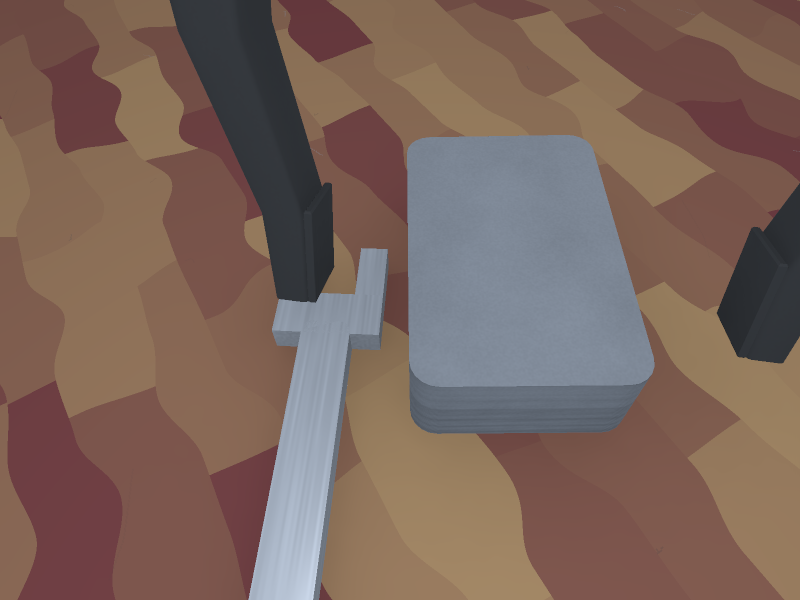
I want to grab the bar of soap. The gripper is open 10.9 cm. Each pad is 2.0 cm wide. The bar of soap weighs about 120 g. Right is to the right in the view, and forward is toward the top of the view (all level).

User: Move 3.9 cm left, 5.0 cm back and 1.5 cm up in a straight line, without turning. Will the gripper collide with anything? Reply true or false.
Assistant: false
